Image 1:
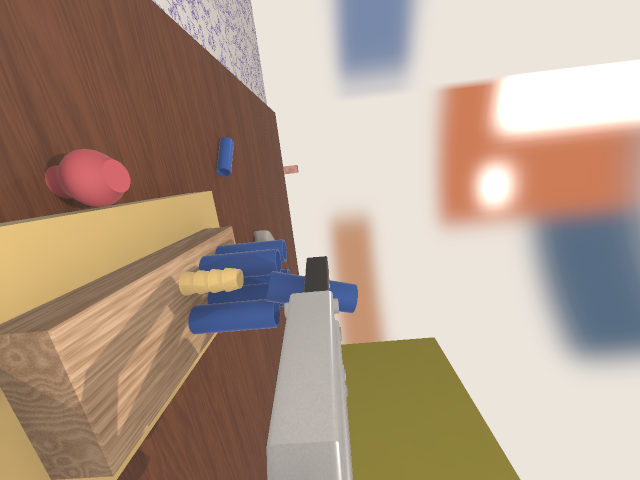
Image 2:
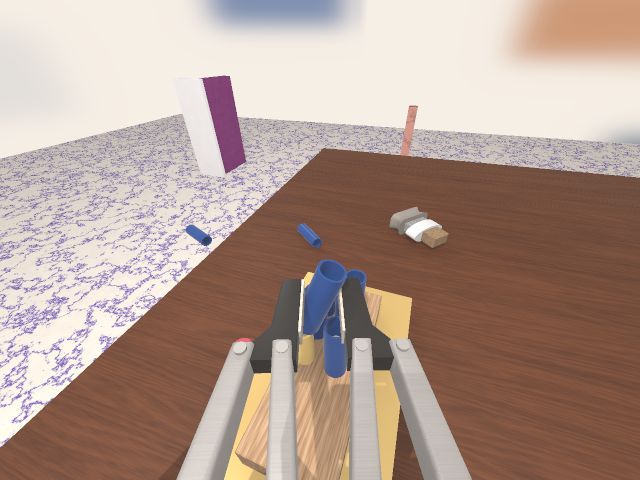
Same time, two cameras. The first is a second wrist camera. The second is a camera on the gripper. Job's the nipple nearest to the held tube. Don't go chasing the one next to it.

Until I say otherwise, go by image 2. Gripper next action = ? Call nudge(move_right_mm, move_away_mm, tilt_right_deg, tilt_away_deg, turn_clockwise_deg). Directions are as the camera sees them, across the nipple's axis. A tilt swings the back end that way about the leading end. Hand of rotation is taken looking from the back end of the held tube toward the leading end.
nudge(-2.1, 4.3, -18, 3, 0)
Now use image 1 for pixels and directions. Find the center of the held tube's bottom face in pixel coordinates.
[269, 285]
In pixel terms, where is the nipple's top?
[240, 278]
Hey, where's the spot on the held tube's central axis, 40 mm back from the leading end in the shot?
[351, 298]
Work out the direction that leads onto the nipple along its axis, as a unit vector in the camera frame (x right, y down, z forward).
[-0.99, 0.10, 0.04]
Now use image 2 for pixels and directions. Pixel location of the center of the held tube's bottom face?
[306, 323]
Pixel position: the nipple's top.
[303, 332]
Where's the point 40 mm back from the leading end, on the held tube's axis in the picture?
[331, 272]
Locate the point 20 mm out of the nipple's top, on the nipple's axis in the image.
[301, 310]
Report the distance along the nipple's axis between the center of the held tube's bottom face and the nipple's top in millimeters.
14.0 mm
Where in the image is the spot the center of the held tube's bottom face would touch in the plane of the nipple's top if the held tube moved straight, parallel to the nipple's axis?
[308, 338]
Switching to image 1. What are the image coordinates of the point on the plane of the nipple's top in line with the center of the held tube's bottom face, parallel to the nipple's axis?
[239, 288]
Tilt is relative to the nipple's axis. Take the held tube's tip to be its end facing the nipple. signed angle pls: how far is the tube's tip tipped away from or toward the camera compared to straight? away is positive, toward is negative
-13°
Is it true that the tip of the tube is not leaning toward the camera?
No
